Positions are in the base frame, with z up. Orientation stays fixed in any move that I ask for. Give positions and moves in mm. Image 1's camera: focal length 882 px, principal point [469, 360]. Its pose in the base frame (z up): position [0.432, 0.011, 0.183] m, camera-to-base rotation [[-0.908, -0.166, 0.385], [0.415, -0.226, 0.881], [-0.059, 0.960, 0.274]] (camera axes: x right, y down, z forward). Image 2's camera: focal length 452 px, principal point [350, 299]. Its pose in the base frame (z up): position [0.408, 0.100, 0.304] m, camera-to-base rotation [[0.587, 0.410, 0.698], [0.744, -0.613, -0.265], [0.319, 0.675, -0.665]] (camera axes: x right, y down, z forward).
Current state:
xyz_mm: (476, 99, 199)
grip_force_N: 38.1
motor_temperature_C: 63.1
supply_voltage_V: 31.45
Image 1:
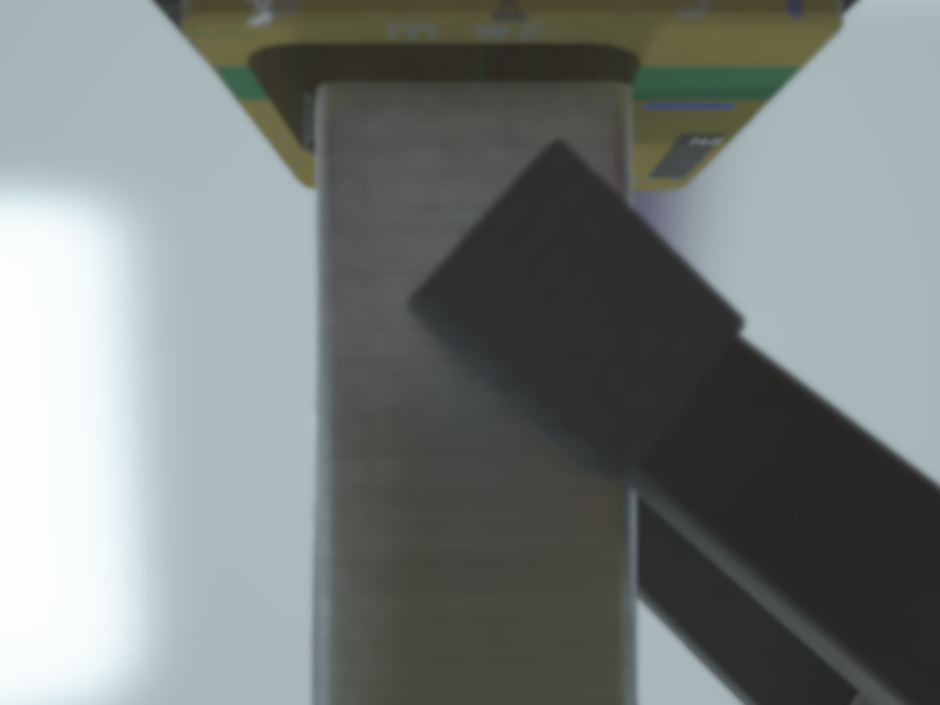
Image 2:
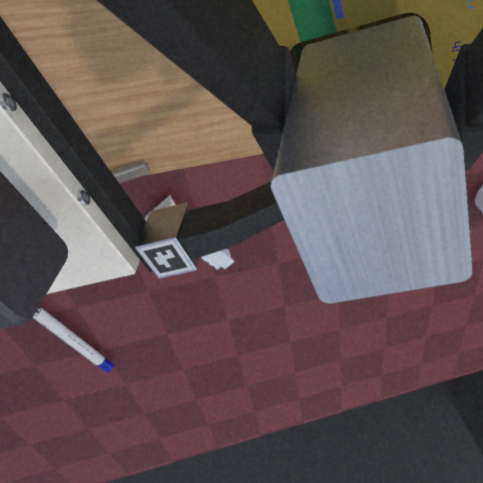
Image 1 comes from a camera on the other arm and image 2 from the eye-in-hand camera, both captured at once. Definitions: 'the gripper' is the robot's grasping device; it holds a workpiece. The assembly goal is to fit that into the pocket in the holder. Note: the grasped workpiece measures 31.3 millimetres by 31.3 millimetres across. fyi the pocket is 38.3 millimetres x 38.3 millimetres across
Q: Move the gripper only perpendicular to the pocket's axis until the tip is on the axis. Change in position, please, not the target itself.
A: (2, -3, 0)
